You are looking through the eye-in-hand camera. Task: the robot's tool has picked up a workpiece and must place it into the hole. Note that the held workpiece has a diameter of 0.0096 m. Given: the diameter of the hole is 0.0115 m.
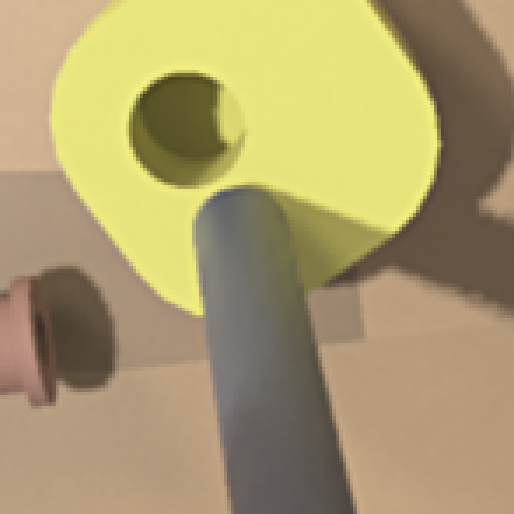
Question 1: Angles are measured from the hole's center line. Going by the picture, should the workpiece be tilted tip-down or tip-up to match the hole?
tip-down

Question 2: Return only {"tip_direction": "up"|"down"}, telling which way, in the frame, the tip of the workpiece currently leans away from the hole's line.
{"tip_direction": "up"}

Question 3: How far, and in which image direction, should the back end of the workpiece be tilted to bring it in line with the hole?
6° to the left

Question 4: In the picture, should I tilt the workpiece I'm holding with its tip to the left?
No

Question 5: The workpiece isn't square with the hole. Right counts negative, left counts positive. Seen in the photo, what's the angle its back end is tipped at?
-6°

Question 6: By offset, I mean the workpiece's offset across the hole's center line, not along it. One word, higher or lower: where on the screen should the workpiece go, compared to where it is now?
higher

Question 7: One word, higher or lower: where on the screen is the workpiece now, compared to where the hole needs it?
lower

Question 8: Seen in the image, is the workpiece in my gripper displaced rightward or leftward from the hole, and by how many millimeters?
Rightward, 5.2 mm

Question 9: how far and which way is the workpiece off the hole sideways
5.2 mm right

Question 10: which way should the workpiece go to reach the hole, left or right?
left
